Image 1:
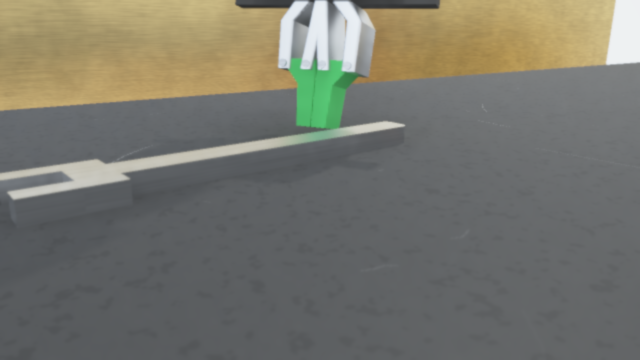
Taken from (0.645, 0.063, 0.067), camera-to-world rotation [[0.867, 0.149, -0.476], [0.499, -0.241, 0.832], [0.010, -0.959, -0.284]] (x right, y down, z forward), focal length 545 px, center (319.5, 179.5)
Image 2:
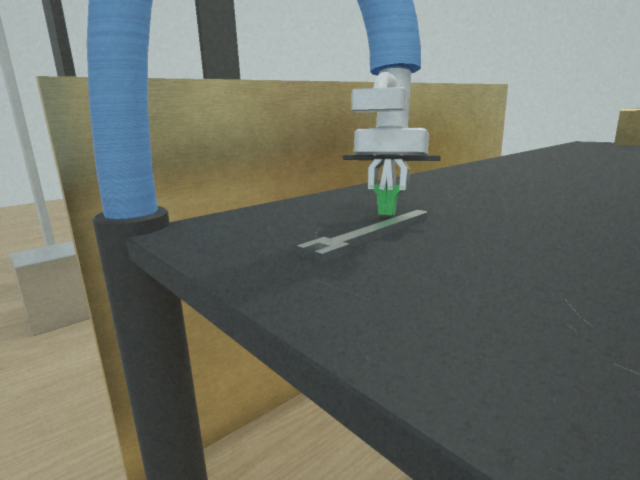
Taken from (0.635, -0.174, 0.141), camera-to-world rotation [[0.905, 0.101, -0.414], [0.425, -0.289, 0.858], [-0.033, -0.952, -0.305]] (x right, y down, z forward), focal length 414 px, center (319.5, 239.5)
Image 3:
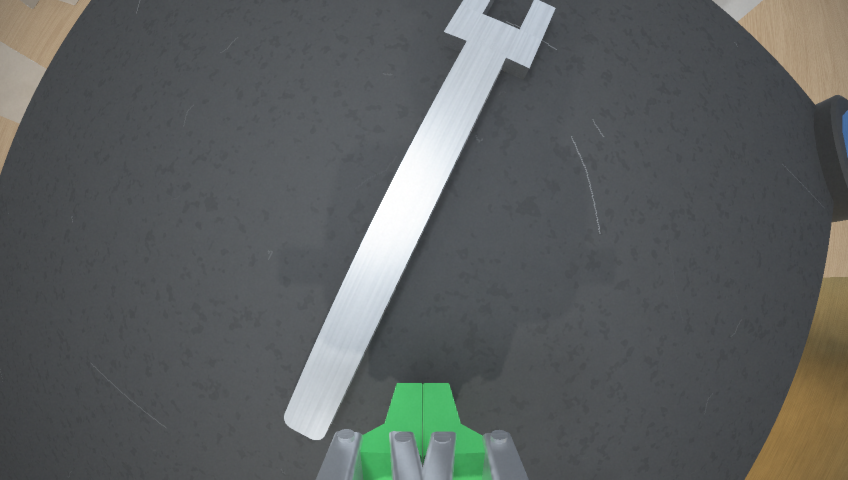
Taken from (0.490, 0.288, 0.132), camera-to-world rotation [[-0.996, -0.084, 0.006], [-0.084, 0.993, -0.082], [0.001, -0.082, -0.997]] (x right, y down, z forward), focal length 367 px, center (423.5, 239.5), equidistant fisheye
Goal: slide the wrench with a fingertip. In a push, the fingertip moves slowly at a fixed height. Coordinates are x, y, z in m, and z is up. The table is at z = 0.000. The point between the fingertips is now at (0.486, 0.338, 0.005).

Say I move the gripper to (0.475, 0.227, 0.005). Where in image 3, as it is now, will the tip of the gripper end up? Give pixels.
(477, 110)

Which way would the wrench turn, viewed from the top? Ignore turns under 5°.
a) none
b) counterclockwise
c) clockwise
a
